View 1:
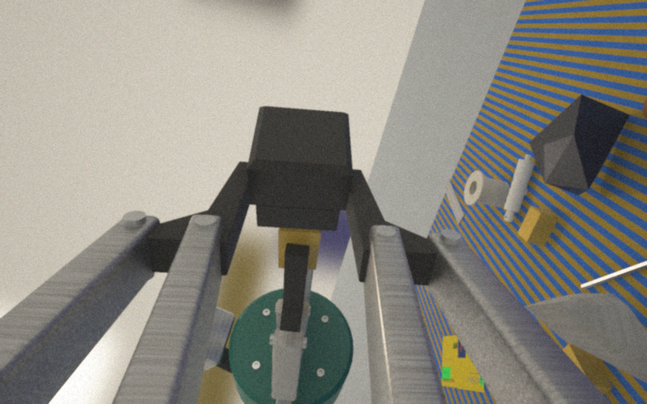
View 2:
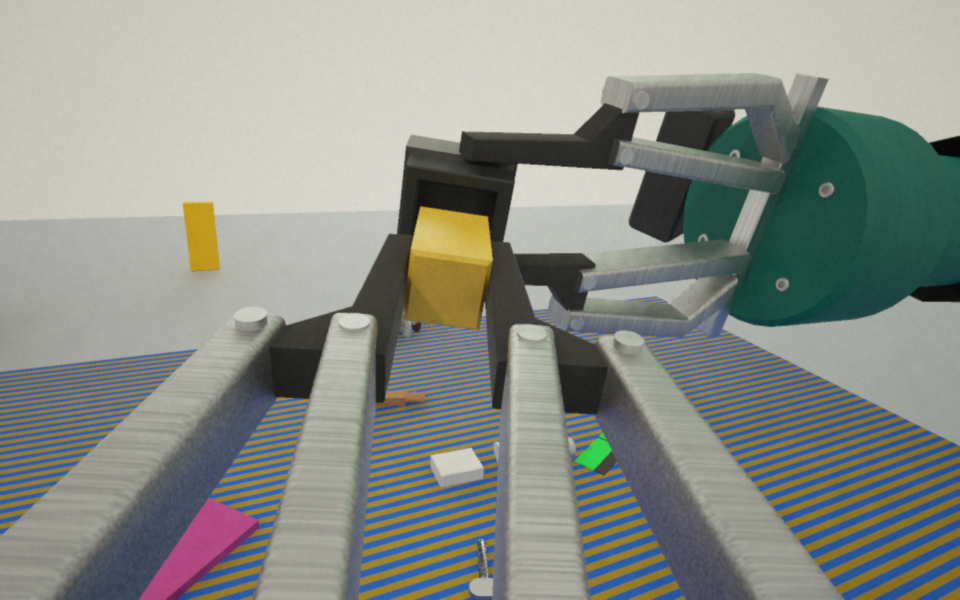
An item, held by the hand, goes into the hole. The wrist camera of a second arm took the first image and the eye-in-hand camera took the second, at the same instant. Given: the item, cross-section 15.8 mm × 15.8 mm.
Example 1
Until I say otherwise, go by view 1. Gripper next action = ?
It's lined up and straight, so push it straight in.

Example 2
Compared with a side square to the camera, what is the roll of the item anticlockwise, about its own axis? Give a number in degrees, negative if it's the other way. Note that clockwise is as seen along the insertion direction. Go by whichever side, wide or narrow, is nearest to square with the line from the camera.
-1

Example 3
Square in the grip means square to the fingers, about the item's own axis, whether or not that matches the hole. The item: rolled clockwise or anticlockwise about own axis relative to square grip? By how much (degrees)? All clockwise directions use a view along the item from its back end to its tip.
clockwise, 4°
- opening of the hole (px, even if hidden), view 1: (298, 200)
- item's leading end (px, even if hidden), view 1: (300, 214)
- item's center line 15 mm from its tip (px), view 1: (299, 237)
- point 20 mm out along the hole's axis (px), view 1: (296, 233)
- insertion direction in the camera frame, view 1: [0.09, -0.66, -0.74]
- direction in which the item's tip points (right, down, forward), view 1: [0.09, -0.66, -0.74]
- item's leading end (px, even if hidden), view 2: (449, 241)
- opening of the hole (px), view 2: (453, 225)
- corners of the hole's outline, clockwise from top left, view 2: (419, 182), (497, 194), (484, 265), (411, 254)
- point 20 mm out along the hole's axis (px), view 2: (451, 256)
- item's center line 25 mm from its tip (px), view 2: (446, 287)
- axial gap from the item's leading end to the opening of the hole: 8.6 mm
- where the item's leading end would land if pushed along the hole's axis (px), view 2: (450, 229)
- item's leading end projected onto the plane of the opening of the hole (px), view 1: (301, 199)

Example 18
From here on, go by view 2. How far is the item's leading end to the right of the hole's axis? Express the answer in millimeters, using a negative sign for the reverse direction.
-0.7
